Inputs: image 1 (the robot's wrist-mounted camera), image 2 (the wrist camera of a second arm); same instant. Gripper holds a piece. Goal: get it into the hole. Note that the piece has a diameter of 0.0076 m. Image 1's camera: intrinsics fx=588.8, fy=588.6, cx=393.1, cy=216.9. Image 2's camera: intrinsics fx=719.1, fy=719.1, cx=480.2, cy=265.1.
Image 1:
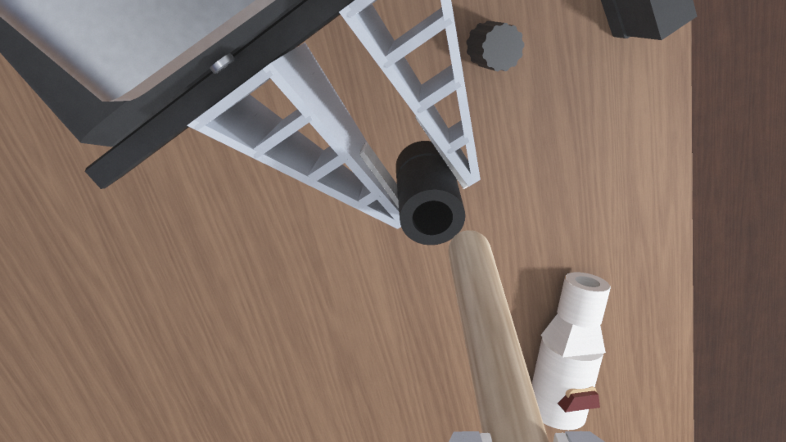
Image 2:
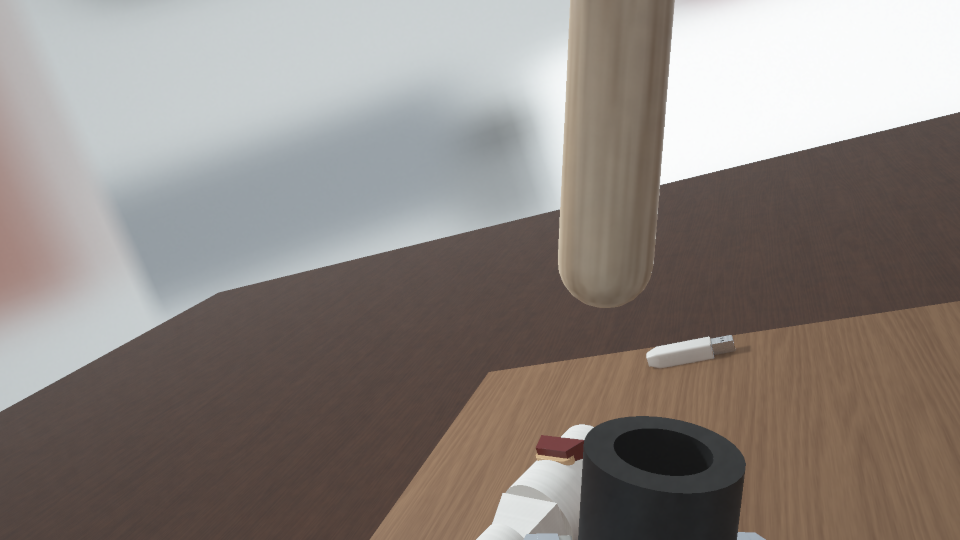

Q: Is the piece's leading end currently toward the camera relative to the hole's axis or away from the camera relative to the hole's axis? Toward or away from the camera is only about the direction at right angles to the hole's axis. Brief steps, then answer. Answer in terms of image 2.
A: Image 2: tip at (602,305), hole at (662,450)
Image 1: tip at (466,239), hole at (432,218)
Let g be the gap along the axis, d the offset away from image 2's camera, and s the offset to the right in image 2
s ≈ -5.8 mm
In image 2 it looks 10.7 mm out along the axis: 0.89 g + 0.45 d + 0.02 s = 10.7
In image 1 it looks 4.9 mm out along the axis: 0.54 g + 0.83 d + 0.13 s = 4.9
Solving: g = 13.0 mm, d = -1.6 mm
So: Toward

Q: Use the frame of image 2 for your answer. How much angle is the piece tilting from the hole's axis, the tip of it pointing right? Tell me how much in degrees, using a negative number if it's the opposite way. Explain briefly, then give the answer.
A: Tip at (602,305)
20 mm back along its center line: (618,49)
If it were straight, that would be at (618,49)
The difference has a component of 0.0 px right
At about 13.58 px/mm, that's 0.0 / 13.58 = 0.0 mm
Its back end leans asin(0.0 / 20) = 0° that way
So: 0

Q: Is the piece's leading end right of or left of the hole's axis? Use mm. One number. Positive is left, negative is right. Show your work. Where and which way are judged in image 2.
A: Tip at (602,305), hole at (662,450)
Gap along the axis ≈ 13.0 mm
Pushed straight in, it lands at (593,450)
Its miss has a component of 69.6 px left
Scale that way ≈ 11.96 px/mm
Offset = 69.6 / 11.96 = 5.8 mm
So: 5.8

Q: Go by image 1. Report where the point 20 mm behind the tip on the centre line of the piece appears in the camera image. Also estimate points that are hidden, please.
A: (484,312)

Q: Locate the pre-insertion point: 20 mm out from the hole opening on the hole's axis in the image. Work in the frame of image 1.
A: (442,278)

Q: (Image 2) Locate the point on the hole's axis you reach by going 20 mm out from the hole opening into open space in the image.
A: (683,221)

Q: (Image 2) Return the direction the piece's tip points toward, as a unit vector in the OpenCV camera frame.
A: [-0.02, 0.97, 0.24]

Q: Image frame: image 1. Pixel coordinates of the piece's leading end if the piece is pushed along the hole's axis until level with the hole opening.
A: (457,203)
